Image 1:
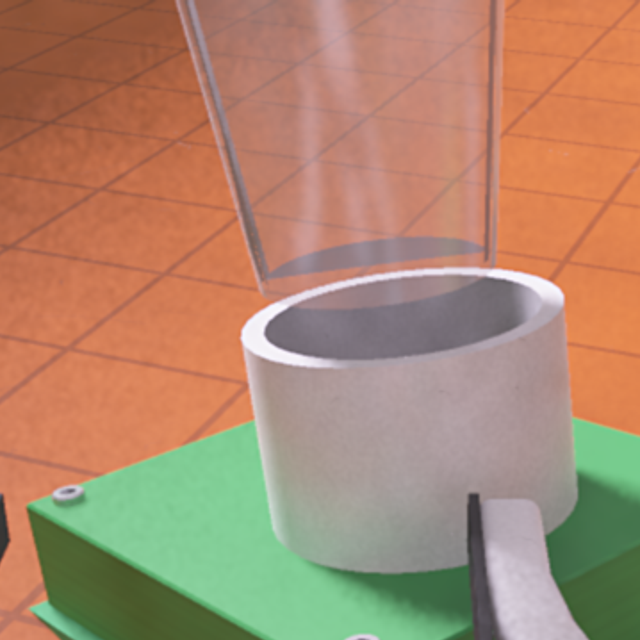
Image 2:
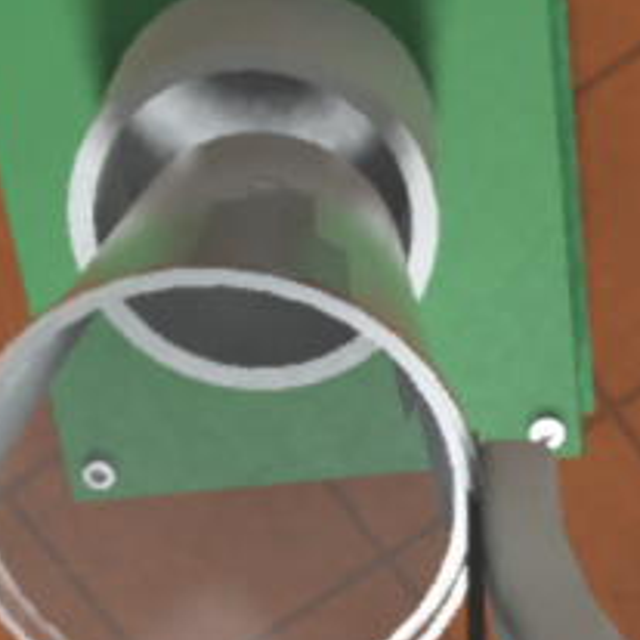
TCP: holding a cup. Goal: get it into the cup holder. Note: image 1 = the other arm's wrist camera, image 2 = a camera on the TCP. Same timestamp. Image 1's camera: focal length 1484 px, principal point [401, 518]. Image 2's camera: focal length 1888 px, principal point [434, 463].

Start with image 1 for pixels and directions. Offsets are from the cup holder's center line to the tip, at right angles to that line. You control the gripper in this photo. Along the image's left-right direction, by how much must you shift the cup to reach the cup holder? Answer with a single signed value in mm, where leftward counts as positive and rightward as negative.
-2.8 mm
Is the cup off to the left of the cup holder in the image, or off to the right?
It's off to the left.
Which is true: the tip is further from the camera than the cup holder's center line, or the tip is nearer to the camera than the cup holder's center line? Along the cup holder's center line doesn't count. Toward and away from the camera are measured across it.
Further
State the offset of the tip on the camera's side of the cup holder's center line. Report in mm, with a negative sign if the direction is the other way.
-1.3
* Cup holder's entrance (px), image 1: [402, 313]
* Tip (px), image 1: [377, 273]
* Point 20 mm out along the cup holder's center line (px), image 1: [385, 175]
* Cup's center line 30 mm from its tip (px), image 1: [350, 58]
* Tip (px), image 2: [264, 262]
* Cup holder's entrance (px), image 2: [253, 225]
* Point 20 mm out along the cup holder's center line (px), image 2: [239, 290]
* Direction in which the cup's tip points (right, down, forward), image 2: [-0.01, -0.49, 0.87]
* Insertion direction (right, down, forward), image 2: [0.00, -0.49, 0.87]
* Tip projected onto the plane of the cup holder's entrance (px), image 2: [267, 244]
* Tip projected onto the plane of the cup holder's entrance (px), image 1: [382, 313]
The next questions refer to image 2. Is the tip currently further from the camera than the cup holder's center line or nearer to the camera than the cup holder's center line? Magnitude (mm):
Further, 2.1 mm
